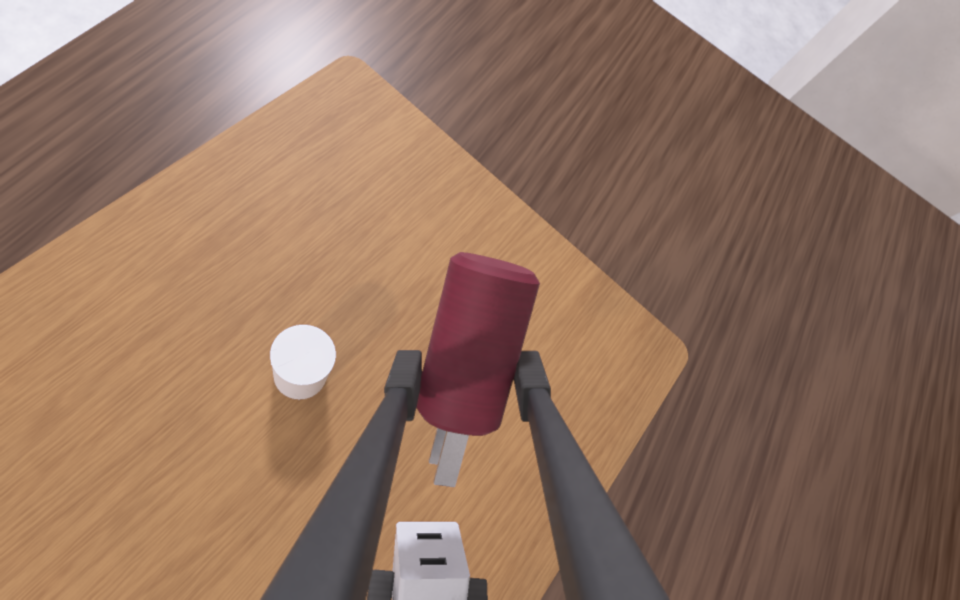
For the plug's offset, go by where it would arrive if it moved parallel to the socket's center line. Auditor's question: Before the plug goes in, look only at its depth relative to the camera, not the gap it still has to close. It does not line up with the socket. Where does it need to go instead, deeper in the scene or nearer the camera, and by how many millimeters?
Deeper in the scene, 4.6 mm

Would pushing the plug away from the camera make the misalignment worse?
No

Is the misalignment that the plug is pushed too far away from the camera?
No

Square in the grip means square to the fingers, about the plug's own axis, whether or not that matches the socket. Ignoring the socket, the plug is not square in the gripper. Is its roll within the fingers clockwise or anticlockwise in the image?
Anticlockwise

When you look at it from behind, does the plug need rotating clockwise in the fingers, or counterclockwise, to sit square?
clockwise

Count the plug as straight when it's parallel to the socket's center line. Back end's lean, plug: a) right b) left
a

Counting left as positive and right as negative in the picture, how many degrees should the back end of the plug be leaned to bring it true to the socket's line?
8°

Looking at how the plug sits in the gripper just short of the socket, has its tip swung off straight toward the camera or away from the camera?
Its tip has swung 2° toward the camera.

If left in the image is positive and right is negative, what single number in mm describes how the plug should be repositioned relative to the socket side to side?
+0.6 mm
